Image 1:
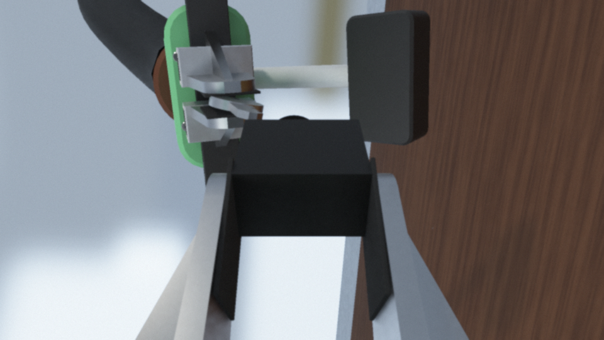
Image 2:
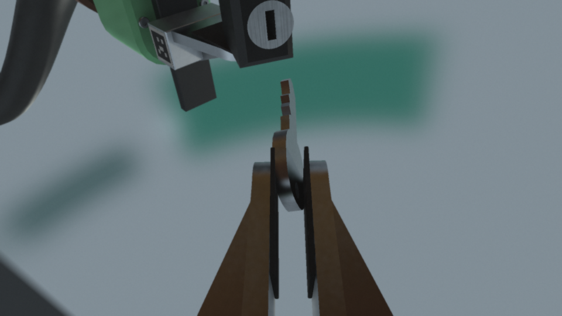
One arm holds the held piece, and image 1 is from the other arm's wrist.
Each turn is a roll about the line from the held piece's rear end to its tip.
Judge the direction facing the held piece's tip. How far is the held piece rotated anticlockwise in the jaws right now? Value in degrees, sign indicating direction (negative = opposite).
-14.1

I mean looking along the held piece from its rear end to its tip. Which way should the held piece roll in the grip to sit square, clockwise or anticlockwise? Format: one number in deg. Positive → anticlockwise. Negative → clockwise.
-14.1
